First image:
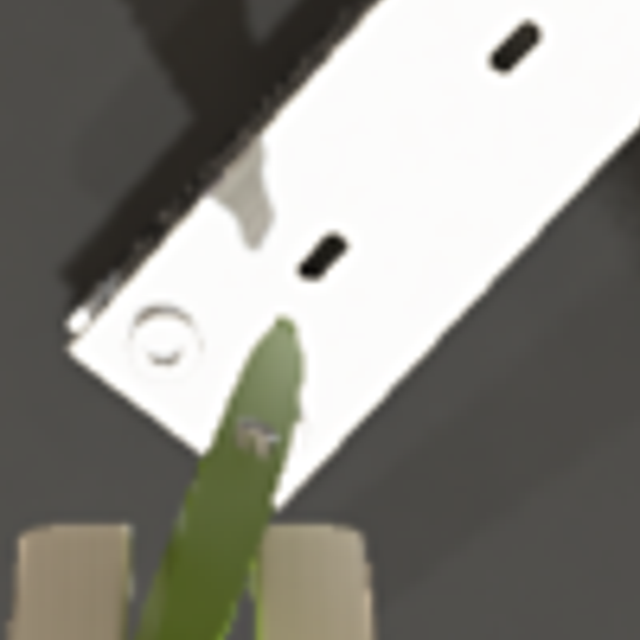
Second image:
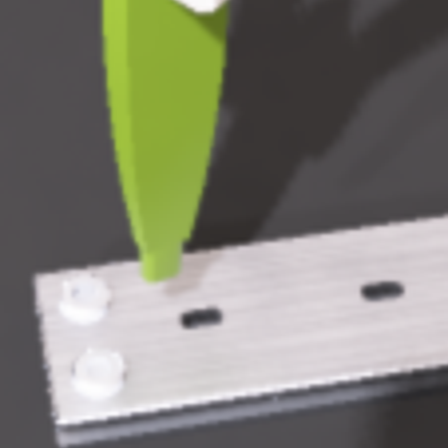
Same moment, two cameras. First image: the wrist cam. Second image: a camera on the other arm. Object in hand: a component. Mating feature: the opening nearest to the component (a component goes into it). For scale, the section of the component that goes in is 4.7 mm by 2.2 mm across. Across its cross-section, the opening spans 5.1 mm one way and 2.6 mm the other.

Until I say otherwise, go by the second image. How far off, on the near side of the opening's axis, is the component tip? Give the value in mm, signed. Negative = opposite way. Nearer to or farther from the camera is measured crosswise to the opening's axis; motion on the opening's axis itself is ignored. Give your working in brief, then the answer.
The second image: tip at [161, 273], opening at [201, 318]
The first image: tip at [278, 343], opening at [322, 257]
Let g be the gap along the axis, d the offset away from the second image's camera, and s the offset to the right in the second image
s ≈ -4.5 mm
In the second image it looks 4.8 mm out along the axis: 0.58 g + 0.82 d + 0.02 s = 4.8
In the first image it looks 6.0 mm out along the axis: 0.39 g - 0.75 d - 0.54 s = 6.0
Solving: g = 8.7 mm, d = -0.2 mm
Answer: 0.2
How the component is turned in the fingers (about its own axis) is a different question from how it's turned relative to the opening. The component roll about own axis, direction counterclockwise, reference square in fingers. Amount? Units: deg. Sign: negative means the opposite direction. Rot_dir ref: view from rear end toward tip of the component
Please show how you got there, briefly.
Across its tip, its midline runs from [143, 280] to [180, 266]
Square in the fingers, that would run from [148, 285] to [175, 262]
So it's rolled about 21° clockwise
Answer: -21
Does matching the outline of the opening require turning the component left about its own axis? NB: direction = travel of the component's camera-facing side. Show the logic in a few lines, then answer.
Across its tip, its midline runs from [143, 280] to [180, 266]
Matched to the opening, that would run from [140, 276] to [182, 271]
So it's rolled about 20° right
Answer: yes
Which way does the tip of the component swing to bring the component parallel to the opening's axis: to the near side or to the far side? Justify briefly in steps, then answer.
Tip at [161, 273]
30 mm back along its center line: [165, 49]
If it were straight, that would be at [159, 85]
The difference has a component of 39.3 px to the far side
At about 7.48 px/mm, that's 39.3 / 7.48 = 5.3 mm
Its rear end leans asin(5.3 / 30) = 10° that way, so its tip points to the near side
Answer: far side
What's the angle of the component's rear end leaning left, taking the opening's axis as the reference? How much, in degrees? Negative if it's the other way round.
-1
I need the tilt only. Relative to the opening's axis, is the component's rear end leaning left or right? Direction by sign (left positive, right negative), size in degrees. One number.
-1
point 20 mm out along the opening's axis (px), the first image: [329, 372]
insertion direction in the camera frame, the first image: [0.02, -0.30, 0.95]
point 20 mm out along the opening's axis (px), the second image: [203, 208]
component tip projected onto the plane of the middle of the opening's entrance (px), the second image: [162, 319]
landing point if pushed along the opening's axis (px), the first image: [277, 294]
